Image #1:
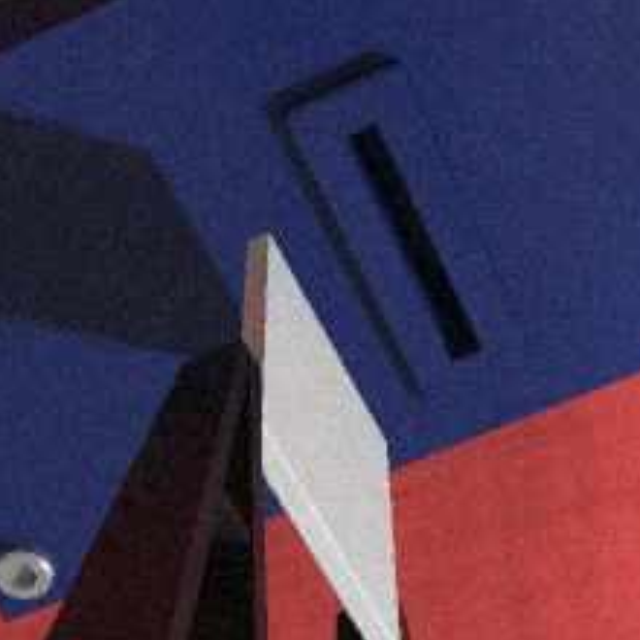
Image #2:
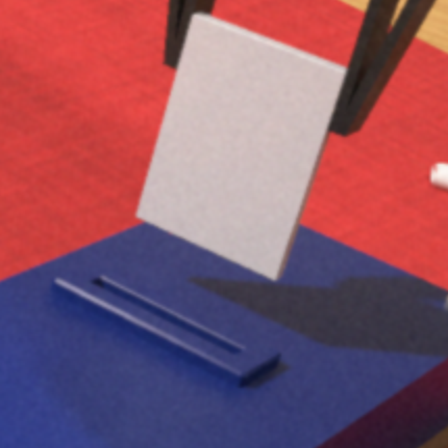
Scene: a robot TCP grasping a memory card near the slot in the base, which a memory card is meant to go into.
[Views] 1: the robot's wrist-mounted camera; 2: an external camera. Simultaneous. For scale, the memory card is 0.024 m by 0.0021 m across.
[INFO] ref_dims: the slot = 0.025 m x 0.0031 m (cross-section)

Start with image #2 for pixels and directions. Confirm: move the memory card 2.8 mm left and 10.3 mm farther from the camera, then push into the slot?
Not yet. That move goes the wrong way. Move the memory card 2.8 mm left and 10.3 mm closer to the camera. Then slide it straight in.
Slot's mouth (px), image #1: [414, 248]
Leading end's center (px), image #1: [319, 345]
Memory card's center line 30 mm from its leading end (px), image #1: [322, 533]
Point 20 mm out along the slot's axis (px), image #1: [426, 354]
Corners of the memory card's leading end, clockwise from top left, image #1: [247, 241], [269, 231], [386, 442], [366, 450]
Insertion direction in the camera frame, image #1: [-0.05, -0.58, 0.82]
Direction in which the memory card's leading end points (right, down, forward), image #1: [-0.05, -0.58, 0.82]
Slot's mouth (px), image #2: [165, 314]
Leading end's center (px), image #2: [206, 247]
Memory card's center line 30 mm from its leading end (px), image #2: [266, 54]
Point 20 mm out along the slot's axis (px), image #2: [203, 189]
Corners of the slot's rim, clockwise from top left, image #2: [90, 281], [101, 276], [244, 348], [233, 353]
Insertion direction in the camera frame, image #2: [-0.17, 0.84, 0.52]
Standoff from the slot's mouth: 7.6 mm
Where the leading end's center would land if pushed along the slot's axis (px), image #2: [193, 291]
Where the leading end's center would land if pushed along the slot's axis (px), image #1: [319, 306]
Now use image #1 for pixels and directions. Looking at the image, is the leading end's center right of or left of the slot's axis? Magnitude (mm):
Left, 9.2 mm
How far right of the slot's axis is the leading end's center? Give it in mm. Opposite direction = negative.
-9.2
